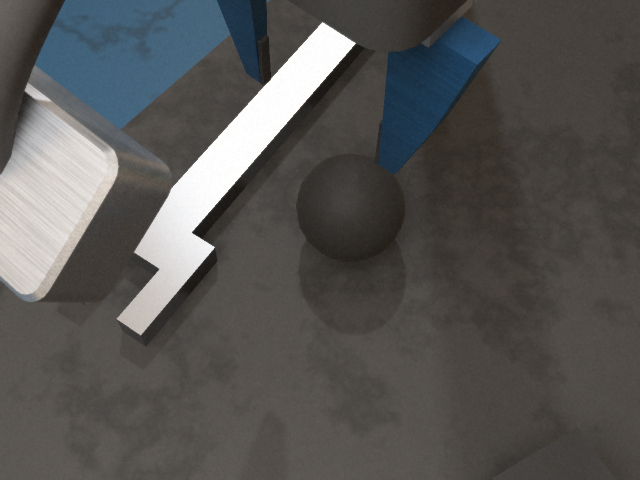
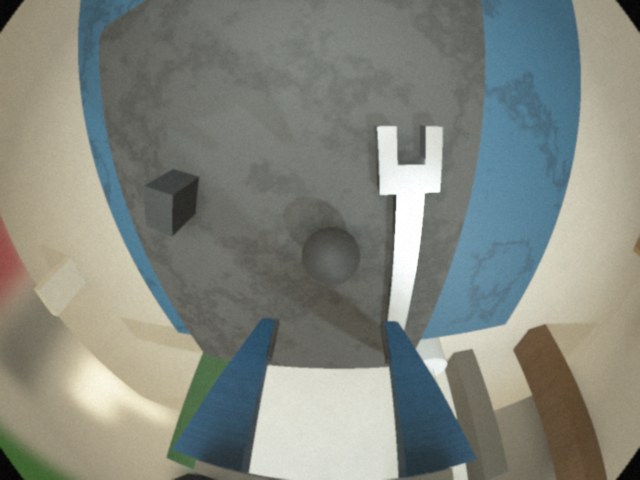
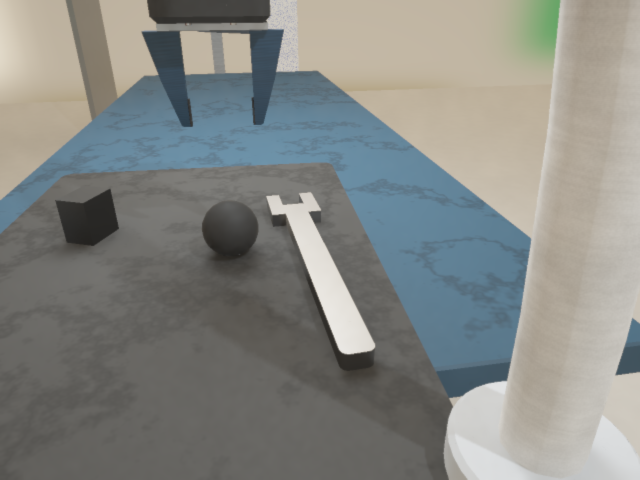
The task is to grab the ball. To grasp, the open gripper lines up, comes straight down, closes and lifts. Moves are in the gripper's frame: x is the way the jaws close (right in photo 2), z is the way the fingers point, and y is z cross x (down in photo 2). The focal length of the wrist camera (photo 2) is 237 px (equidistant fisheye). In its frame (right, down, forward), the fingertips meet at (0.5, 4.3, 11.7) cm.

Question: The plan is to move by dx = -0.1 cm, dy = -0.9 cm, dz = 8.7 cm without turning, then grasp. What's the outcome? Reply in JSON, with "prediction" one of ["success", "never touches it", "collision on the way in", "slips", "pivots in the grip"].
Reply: {"prediction": "never touches it"}
